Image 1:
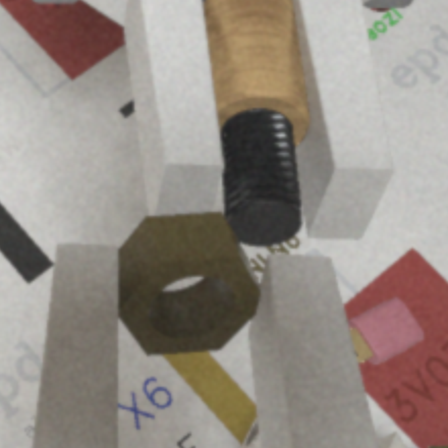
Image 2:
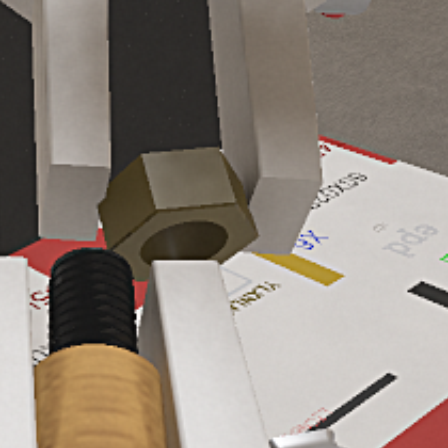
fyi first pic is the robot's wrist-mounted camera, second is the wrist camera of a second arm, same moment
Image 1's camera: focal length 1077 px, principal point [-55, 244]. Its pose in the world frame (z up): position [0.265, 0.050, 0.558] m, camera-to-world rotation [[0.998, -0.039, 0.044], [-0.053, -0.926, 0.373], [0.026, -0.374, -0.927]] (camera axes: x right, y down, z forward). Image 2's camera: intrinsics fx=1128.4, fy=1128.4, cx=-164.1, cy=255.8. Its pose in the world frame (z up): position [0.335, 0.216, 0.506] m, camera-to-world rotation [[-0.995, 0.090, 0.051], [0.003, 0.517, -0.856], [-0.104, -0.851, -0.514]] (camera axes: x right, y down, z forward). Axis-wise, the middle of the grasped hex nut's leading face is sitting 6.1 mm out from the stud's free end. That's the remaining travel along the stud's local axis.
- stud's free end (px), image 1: [263, 226]
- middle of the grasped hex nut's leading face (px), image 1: [175, 260]
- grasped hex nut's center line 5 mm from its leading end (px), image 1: [184, 288]
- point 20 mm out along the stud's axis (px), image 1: [275, 361]
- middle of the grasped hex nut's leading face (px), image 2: [183, 245]
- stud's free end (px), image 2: [90, 273]
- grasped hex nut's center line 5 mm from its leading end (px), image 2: [174, 212]
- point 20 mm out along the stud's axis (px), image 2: [87, 163]
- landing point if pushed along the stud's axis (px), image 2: [187, 281]
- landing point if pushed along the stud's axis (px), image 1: [174, 222]

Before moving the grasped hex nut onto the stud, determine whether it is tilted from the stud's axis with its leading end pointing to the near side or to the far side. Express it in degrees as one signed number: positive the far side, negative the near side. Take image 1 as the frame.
9

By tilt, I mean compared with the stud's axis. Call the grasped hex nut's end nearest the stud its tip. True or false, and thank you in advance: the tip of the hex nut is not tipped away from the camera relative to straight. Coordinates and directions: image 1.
False

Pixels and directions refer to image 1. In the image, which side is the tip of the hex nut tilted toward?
Left
